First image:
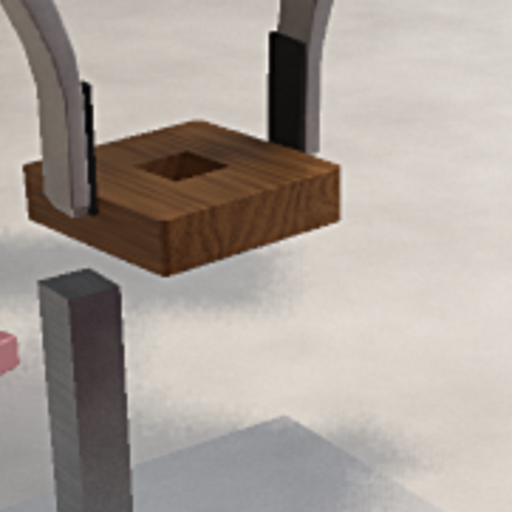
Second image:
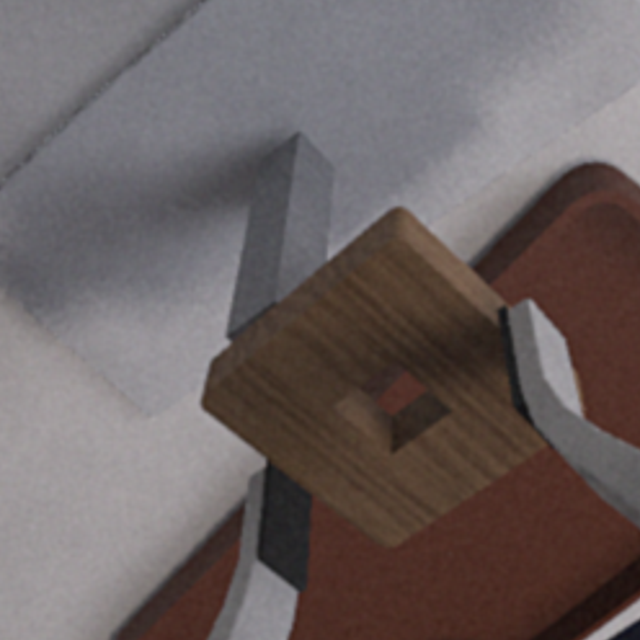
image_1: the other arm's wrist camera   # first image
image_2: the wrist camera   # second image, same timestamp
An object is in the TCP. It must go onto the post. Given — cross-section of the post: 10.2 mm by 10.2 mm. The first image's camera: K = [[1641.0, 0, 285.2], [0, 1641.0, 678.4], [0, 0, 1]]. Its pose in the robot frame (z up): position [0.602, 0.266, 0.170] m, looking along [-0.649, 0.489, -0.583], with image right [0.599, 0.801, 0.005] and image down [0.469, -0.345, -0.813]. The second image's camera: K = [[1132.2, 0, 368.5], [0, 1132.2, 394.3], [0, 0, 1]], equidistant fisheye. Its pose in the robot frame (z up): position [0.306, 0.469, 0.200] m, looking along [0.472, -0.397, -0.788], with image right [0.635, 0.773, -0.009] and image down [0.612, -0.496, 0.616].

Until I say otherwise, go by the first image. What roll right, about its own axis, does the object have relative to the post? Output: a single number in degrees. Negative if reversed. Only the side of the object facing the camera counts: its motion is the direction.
5

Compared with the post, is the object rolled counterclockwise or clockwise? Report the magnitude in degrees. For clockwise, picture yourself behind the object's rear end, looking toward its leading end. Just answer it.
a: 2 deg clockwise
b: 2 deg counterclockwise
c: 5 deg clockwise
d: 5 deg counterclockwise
d

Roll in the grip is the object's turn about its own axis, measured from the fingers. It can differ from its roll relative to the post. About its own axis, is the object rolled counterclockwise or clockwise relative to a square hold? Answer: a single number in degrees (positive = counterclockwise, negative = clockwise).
5

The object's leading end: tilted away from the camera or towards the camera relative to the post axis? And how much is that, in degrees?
Towards, 1 deg

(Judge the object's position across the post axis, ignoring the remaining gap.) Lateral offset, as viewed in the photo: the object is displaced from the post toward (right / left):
Right

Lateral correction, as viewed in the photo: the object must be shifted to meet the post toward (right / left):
Left

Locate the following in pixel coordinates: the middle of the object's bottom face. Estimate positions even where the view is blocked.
[184, 219]

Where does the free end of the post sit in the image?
[78, 283]

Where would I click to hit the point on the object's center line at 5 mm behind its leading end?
[182, 189]

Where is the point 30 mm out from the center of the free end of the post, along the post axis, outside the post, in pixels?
[65, 102]

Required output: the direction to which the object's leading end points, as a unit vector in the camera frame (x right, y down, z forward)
[0.02, 0.82, 0.57]

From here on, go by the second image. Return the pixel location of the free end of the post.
[272, 340]

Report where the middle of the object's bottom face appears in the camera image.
[393, 370]

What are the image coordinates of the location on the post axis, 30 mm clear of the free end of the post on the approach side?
[255, 476]

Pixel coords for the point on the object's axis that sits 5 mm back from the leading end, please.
[393, 392]

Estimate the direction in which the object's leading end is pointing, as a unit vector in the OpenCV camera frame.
[0.03, -0.60, 0.80]

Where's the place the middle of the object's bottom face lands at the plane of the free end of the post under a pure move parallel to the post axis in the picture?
[392, 328]

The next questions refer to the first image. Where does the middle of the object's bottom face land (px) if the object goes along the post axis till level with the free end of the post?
[185, 280]
